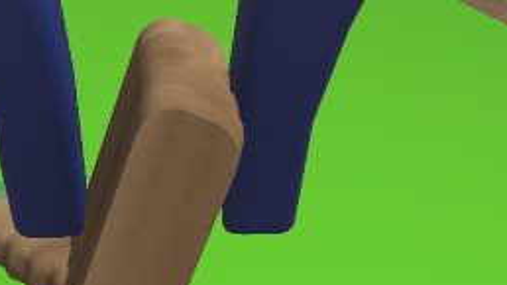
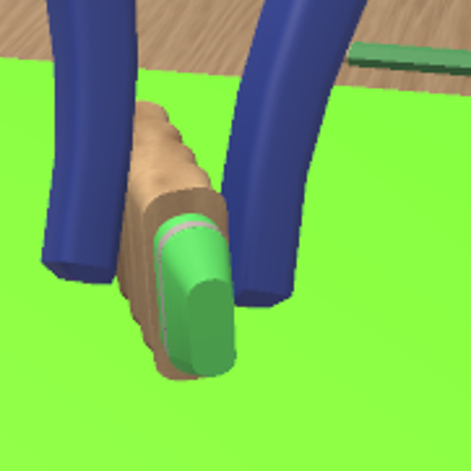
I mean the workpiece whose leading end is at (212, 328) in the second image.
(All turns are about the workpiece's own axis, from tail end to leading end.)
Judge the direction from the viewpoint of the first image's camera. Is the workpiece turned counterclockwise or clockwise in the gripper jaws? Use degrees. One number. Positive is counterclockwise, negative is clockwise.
-21
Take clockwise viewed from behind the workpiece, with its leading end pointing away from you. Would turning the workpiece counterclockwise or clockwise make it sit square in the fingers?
Counterclockwise
